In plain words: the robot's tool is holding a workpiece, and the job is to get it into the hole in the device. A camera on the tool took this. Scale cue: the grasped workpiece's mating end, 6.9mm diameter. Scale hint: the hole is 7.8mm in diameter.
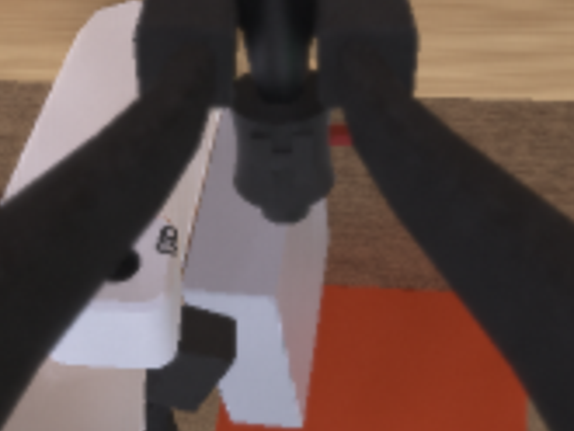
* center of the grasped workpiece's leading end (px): (285, 208)
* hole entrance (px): (115, 262)
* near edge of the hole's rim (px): (114, 283)
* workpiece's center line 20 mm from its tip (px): (280, 81)
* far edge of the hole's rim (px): (115, 243)
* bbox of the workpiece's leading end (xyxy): [259, 191, 311, 225]
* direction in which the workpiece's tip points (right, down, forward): [0.06, 0.86, 0.50]
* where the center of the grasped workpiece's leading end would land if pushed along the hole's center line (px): (281, 284)
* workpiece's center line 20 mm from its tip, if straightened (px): (291, 91)
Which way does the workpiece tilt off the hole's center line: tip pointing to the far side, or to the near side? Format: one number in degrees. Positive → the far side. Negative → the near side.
-6
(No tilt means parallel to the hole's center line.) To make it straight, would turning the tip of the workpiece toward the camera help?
No
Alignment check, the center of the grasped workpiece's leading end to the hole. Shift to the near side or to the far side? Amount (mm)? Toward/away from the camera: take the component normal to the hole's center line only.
5.7 mm to the far side
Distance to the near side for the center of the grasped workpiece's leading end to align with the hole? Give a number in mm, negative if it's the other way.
-5.7
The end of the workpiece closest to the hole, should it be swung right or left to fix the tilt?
It should be swung left.
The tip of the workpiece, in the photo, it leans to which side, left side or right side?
right
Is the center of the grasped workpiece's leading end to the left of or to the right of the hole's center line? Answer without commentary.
right
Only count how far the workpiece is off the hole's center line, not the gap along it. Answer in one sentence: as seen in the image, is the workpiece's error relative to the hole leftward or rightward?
Its error is rightward.
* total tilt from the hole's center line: 7°
